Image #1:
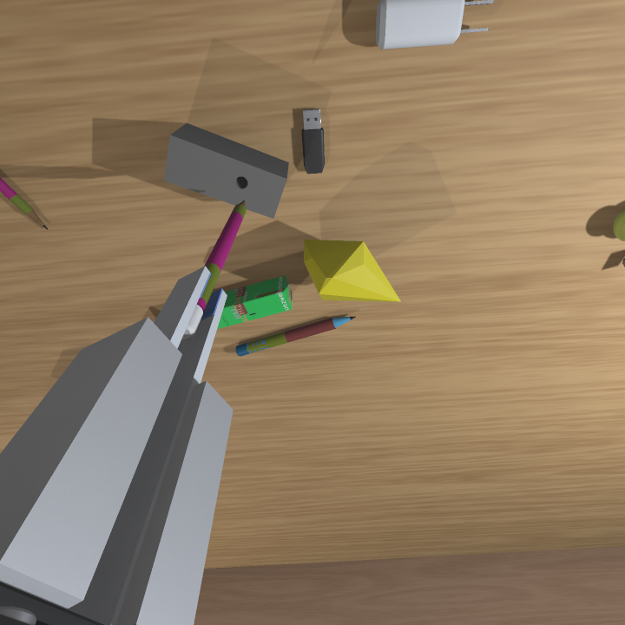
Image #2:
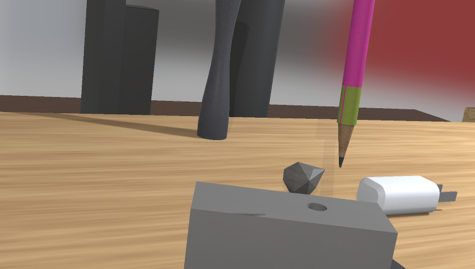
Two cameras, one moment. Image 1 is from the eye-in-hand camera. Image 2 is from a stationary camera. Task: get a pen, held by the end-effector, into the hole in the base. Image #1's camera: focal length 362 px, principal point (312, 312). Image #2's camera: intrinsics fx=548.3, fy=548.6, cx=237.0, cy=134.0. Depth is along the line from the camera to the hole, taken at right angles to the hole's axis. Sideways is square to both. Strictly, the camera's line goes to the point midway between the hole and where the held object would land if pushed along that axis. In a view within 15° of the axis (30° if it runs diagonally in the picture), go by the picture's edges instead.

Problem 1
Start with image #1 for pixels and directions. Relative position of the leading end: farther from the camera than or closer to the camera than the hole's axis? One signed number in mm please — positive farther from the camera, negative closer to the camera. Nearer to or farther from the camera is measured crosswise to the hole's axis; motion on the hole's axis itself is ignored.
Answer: 3
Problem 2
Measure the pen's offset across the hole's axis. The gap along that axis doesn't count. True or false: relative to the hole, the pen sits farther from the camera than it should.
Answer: True
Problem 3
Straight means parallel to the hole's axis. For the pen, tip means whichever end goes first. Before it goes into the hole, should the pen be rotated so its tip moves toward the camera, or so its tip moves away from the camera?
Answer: It should be rotated so its tip moves toward the camera.
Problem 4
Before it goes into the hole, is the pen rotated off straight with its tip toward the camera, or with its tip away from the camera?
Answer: It's rotated with its tip away from the camera.
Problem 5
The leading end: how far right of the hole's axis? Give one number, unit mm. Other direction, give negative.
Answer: 6
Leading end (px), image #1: (244, 200)
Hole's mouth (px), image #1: (241, 182)
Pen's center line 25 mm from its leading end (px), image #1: (237, 214)
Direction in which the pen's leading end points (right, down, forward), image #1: [-0.01, -0.57, 0.82]
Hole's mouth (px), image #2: (316, 206)
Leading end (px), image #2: (340, 167)
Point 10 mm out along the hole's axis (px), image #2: (320, 182)
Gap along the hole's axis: 18 mm
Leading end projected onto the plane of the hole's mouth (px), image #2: (331, 212)
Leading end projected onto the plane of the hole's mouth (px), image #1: (247, 191)
